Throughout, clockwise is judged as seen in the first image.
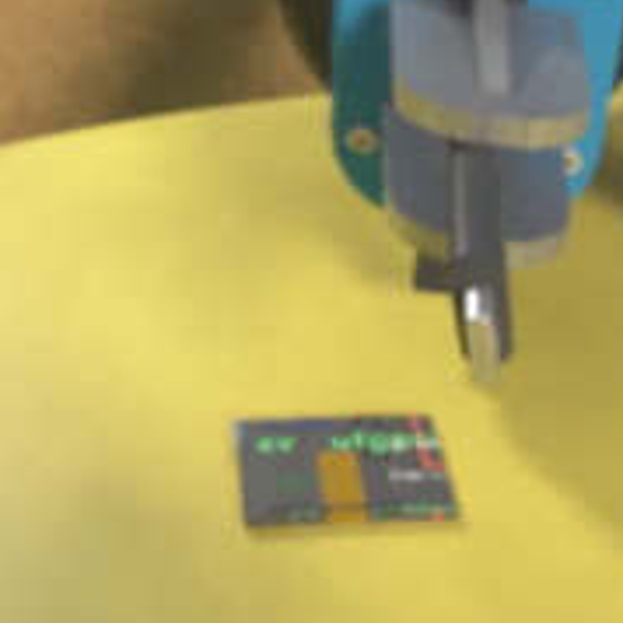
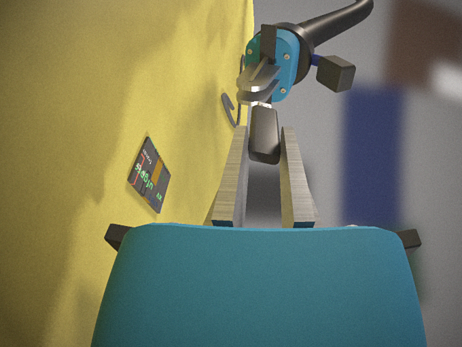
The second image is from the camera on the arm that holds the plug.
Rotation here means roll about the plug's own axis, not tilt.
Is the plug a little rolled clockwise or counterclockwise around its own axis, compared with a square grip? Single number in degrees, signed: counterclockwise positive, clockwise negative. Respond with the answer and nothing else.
15
